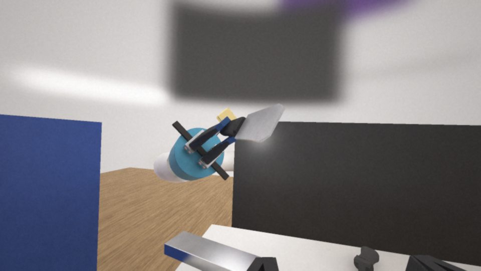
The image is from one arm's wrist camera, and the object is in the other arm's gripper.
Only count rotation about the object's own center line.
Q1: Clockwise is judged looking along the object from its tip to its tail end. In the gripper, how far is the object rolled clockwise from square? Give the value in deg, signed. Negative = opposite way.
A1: -17

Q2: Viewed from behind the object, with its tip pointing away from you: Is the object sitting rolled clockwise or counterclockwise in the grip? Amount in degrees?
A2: Clockwise, 17 degrees

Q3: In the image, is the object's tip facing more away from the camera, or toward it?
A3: Toward
